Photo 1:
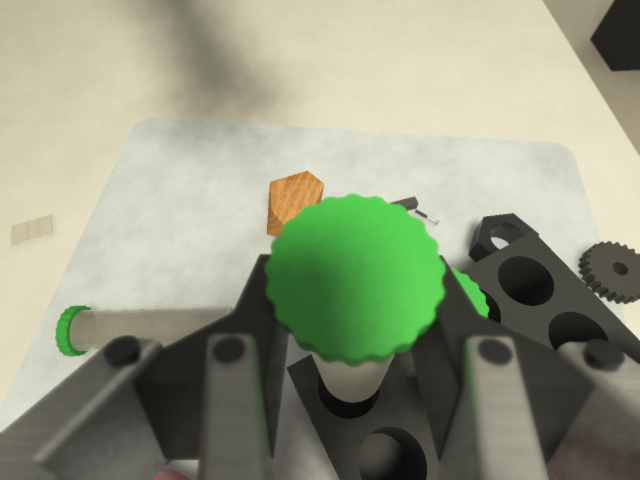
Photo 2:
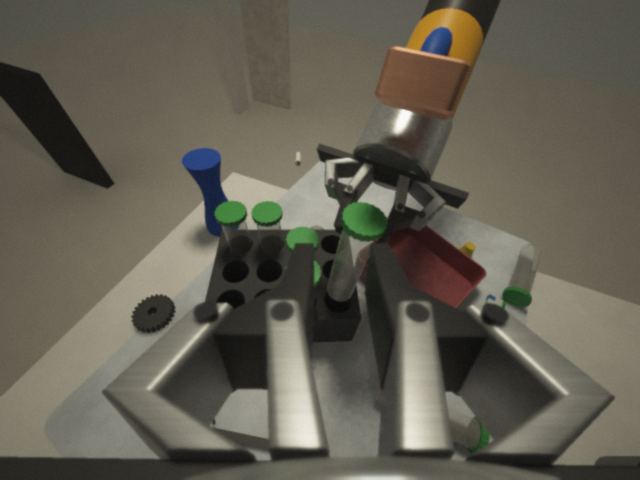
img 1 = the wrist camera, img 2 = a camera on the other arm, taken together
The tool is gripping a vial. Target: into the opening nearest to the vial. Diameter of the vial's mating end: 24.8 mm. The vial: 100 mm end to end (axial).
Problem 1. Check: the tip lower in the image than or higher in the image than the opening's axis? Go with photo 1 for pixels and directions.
Higher
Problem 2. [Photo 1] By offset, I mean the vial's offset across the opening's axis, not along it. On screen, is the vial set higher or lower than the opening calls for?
higher
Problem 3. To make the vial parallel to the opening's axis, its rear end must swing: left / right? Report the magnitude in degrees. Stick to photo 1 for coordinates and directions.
3.3 deg right
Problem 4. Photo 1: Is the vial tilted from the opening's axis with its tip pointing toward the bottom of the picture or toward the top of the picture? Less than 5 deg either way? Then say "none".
none
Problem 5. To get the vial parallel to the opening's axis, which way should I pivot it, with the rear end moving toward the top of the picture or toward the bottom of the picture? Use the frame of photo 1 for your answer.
Up
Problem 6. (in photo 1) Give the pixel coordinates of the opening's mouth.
(348, 384)
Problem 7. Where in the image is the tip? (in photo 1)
(351, 369)
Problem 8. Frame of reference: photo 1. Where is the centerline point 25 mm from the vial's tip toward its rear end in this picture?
(352, 356)
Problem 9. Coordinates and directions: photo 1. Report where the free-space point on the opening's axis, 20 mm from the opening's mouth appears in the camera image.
(351, 376)
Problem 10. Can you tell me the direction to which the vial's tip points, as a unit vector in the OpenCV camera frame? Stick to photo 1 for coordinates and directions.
[0.06, 0.47, 0.88]
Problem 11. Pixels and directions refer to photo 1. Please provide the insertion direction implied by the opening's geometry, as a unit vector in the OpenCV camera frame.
[0.01, 0.50, 0.87]
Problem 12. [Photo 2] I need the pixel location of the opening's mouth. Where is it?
(337, 299)
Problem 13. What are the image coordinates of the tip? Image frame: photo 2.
(339, 289)
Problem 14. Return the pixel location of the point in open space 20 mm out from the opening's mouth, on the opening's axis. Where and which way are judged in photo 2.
(340, 290)
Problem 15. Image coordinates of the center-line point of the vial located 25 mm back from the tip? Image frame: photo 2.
(344, 276)
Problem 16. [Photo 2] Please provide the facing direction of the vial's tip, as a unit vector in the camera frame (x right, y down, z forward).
[-0.12, 0.63, 0.76]
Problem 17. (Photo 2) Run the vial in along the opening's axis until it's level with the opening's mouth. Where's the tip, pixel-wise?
(337, 301)
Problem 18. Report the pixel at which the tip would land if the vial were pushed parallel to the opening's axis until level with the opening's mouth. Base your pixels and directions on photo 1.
(348, 380)
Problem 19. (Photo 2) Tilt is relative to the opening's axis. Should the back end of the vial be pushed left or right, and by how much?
Left, 3.6°
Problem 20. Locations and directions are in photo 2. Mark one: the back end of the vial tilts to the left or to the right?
right
